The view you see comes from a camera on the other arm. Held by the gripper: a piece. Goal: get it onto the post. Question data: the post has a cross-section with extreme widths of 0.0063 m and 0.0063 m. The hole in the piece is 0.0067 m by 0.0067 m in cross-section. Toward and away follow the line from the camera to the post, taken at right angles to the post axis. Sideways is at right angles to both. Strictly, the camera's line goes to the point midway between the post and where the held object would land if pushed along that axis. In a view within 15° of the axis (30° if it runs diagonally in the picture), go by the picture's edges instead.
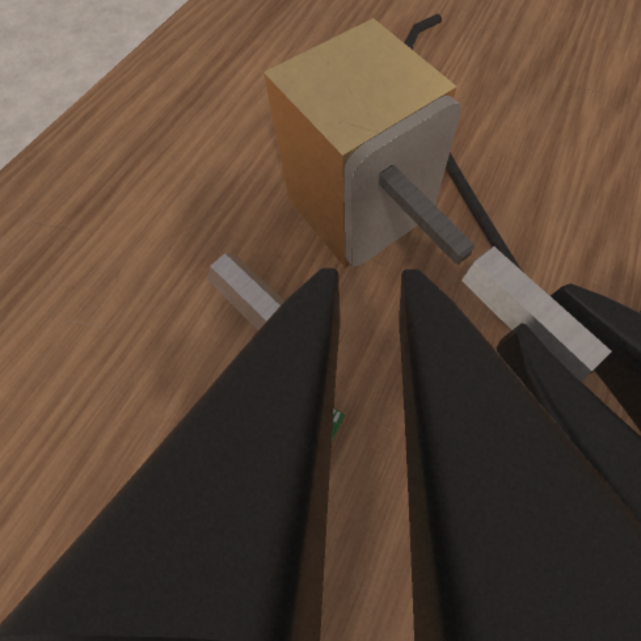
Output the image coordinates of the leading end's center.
(479, 265)
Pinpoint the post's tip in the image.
(466, 256)
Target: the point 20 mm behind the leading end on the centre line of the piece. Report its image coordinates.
(533, 315)
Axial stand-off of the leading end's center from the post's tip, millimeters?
5.0 mm
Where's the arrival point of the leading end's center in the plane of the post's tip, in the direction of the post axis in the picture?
(467, 252)
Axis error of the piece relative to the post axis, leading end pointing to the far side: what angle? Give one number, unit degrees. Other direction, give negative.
+4.9
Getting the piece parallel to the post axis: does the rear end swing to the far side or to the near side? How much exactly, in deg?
4.9 degrees to the far side
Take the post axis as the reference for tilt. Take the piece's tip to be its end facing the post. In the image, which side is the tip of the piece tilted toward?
Left
